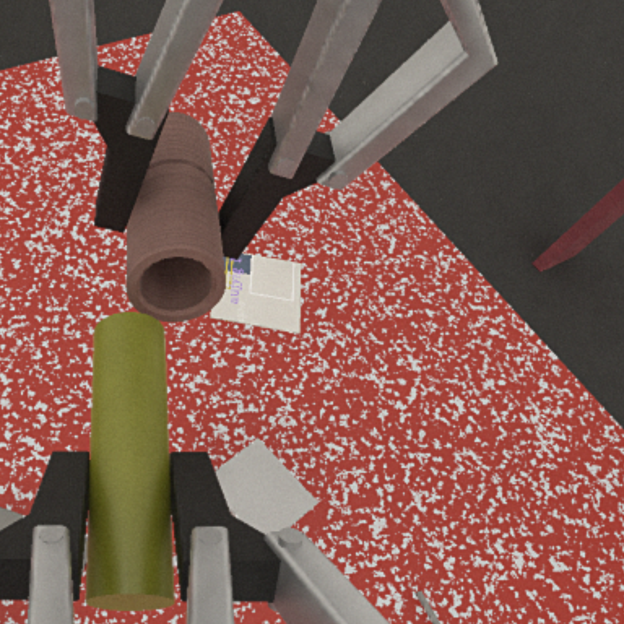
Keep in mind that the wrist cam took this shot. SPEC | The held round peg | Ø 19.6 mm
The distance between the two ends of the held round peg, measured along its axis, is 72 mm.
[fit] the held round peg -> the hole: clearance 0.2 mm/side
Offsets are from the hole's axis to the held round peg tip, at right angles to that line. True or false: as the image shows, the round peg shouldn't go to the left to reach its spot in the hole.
True
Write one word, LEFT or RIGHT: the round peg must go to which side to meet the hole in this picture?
RIGHT
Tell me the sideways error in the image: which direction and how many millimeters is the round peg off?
Left, 13 mm
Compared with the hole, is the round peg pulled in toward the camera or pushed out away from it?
Pushed out
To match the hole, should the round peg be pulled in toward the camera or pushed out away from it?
Pulled in
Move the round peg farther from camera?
No
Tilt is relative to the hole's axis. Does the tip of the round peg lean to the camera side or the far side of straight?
It leans to the camera side, by 5°.
